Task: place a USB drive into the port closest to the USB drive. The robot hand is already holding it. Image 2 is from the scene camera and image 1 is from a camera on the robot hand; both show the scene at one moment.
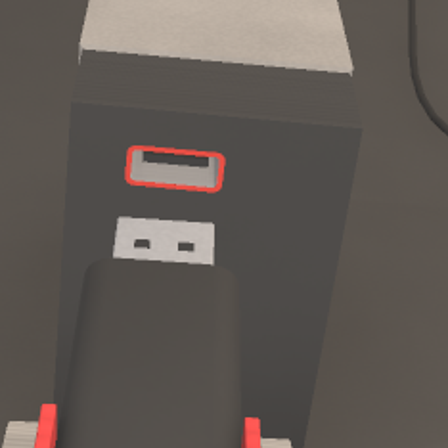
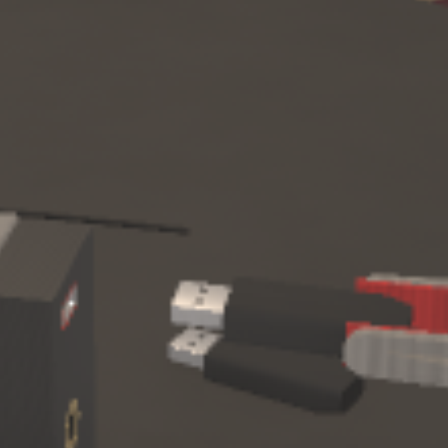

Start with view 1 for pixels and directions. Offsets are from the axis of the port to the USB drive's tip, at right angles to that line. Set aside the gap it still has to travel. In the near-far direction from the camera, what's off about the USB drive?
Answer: It's too near the camera.
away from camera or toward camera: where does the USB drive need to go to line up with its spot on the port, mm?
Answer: away from camera, 5 mm
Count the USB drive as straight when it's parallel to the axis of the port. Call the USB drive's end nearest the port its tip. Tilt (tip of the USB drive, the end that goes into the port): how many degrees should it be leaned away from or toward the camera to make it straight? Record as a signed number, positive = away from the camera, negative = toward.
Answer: 1.6°
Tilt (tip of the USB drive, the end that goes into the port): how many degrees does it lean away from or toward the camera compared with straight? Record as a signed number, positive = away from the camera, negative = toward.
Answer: -1.6°
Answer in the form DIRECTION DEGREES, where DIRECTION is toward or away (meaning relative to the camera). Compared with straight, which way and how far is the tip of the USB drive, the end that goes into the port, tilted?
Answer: toward 1.6
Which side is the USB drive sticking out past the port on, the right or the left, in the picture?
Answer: left
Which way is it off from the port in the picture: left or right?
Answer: Left
